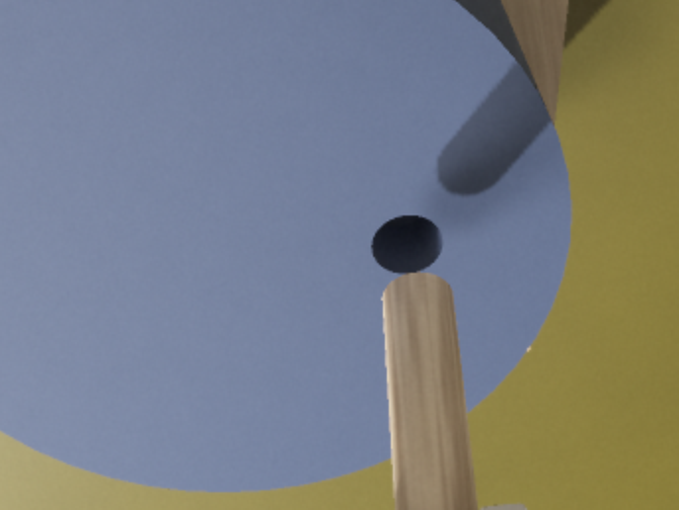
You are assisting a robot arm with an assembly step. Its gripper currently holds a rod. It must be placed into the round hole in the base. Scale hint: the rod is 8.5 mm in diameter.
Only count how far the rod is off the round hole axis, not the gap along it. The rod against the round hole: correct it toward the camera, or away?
away
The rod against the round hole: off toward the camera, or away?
toward the camera
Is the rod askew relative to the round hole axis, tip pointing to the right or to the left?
Right
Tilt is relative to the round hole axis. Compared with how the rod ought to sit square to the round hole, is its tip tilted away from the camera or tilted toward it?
Toward it
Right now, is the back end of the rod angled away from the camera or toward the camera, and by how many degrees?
Away from the camera, 5 degrees
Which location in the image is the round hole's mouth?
(407, 245)
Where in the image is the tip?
(418, 298)
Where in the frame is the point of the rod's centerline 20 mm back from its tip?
(429, 426)
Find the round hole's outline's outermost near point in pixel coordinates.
(400, 216)
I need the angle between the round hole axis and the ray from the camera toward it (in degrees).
37
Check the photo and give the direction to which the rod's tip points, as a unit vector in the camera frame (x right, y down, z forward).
[-0.13, -0.75, 0.65]
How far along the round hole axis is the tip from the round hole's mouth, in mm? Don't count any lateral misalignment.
11.6 mm
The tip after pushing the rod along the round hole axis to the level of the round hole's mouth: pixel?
(405, 241)
